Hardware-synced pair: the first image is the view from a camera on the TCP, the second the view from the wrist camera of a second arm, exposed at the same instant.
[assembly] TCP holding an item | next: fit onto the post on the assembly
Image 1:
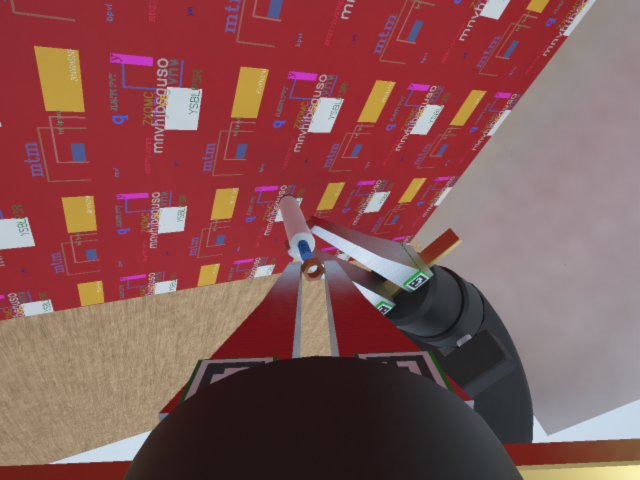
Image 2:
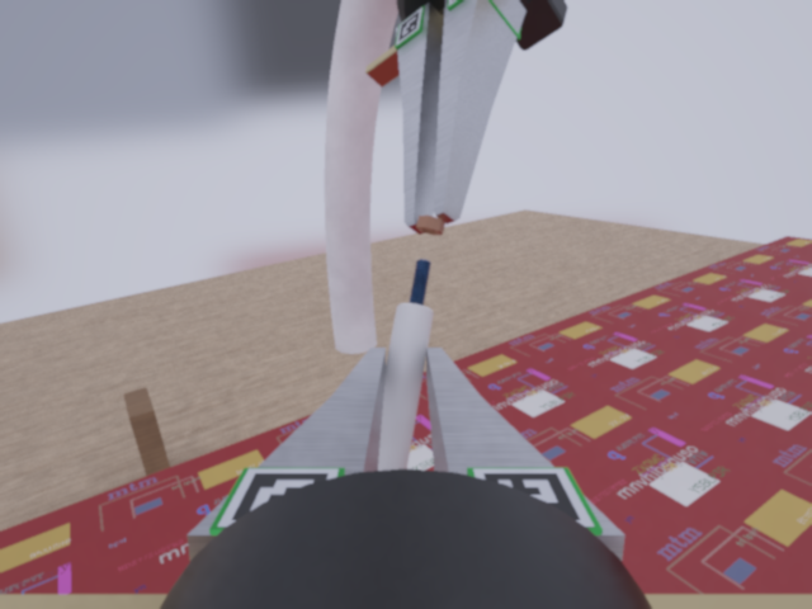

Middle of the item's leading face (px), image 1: (310, 266)
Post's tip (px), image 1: (307, 257)
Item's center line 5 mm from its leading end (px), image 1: (314, 271)
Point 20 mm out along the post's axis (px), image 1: (312, 272)
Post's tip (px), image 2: (423, 261)
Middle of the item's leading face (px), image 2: (429, 231)
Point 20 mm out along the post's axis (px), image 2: (432, 215)
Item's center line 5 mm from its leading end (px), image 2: (432, 219)
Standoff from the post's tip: 12.9 mm
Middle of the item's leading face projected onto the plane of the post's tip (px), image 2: (423, 261)
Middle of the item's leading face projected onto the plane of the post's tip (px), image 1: (307, 257)
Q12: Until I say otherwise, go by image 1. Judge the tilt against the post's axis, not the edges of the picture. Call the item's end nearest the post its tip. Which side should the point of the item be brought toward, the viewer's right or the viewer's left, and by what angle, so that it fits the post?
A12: The viewer's right, 8°
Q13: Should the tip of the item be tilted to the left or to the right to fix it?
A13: The tip should be tilted to the right.
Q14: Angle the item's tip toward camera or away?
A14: away
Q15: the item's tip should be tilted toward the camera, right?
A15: no
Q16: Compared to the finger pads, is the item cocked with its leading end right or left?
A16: Left
